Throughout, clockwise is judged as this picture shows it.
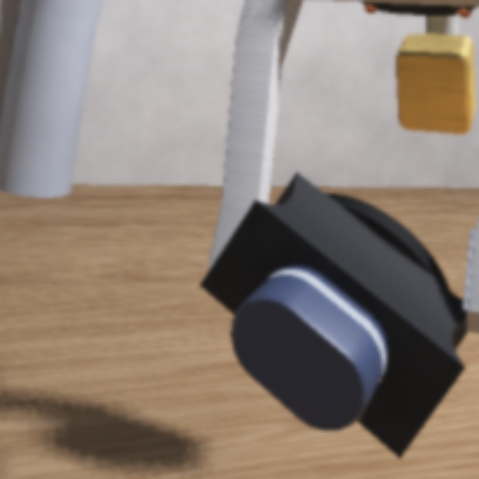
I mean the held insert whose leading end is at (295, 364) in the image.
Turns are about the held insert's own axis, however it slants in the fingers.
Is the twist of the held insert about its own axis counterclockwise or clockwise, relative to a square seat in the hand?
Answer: clockwise

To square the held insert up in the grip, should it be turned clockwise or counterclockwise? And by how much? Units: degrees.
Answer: counterclockwise, 32 deg
